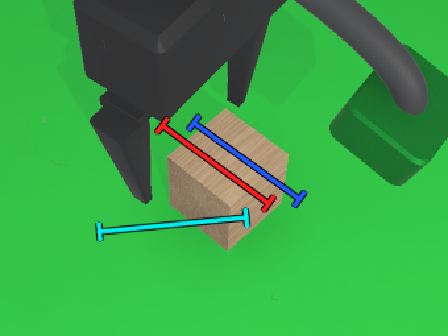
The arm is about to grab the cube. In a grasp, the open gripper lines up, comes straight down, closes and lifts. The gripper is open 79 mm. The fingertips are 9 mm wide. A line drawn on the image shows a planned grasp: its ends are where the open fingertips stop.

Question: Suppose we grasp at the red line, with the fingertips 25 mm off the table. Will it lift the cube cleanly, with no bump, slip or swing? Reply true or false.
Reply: true
